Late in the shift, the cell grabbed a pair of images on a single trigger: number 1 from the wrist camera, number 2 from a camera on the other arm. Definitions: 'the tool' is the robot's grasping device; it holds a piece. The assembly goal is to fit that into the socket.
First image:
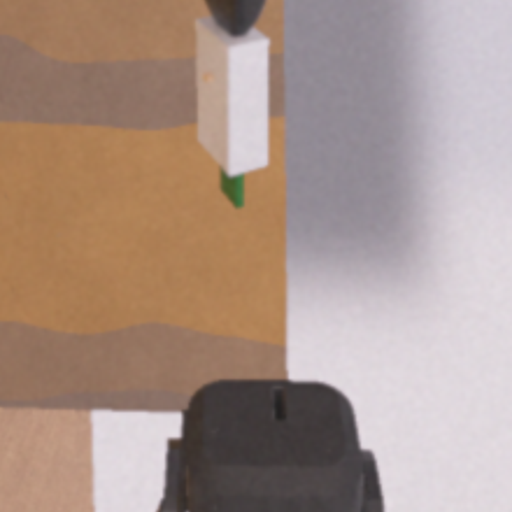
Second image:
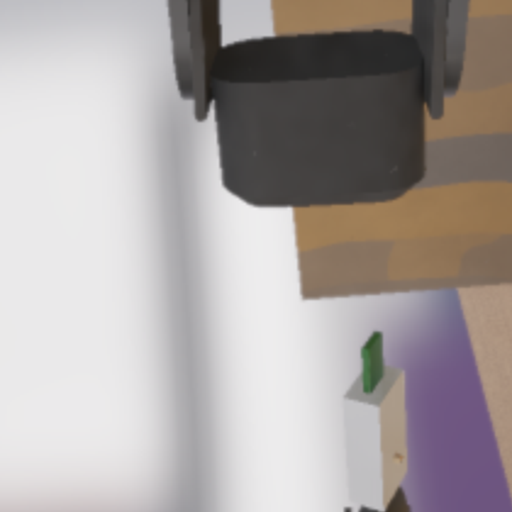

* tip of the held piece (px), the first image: (232, 198)
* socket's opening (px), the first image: (279, 402)
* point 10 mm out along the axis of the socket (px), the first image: (280, 346)
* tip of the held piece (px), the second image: (371, 340)
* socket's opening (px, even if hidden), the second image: (314, 171)
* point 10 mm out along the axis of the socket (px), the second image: (319, 242)
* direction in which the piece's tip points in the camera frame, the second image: [-0.08, -0.93, -0.35]
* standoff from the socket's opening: 29.4 mm
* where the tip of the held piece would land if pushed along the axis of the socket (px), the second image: (362, 148)
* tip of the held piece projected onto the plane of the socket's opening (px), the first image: (233, 365)
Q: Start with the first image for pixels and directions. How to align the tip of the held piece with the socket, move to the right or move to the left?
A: right
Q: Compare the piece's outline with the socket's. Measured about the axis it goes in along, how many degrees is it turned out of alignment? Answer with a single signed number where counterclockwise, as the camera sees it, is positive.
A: +26.5 degrees
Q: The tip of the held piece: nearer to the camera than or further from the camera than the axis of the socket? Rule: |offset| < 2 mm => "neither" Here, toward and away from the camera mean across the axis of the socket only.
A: further
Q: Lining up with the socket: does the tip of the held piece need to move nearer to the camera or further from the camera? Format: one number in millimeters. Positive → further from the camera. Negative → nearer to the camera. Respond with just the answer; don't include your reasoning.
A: -6.4
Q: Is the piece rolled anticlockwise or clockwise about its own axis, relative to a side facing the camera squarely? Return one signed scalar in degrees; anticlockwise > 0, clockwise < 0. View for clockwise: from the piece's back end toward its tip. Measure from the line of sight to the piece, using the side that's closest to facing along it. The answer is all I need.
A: 27.0
